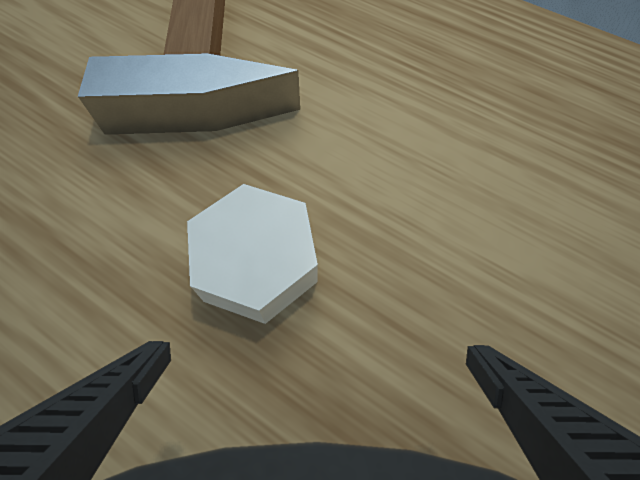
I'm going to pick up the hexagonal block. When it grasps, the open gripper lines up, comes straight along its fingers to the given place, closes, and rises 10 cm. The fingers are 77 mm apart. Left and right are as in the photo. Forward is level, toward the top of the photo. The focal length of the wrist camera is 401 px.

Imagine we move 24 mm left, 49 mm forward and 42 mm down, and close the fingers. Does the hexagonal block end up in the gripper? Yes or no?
Yes
